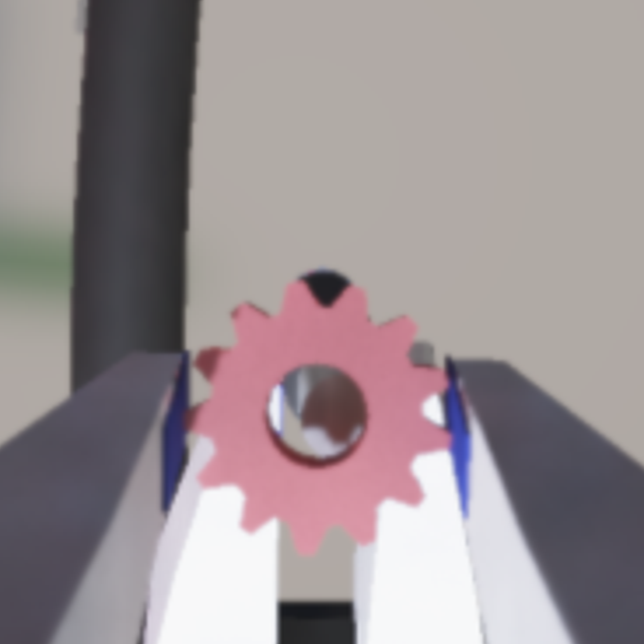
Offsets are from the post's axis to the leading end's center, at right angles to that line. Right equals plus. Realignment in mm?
3.9 mm
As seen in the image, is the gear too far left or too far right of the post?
Too far left
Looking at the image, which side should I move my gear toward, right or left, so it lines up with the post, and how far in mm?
Right, 3.9 mm
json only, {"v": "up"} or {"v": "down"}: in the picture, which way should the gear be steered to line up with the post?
{"v": "down"}
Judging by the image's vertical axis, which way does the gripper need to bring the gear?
Down
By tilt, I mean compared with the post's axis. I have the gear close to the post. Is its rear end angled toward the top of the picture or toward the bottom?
Top
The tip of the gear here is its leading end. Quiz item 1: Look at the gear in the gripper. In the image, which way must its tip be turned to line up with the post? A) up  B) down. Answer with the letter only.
A
